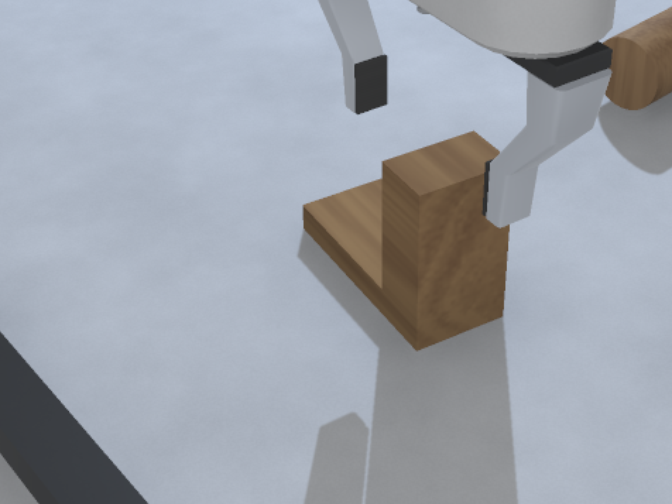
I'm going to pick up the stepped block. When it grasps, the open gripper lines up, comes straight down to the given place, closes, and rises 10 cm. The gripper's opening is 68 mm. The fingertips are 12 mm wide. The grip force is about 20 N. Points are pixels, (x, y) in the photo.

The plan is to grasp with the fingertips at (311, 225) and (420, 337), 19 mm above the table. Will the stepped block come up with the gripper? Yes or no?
No
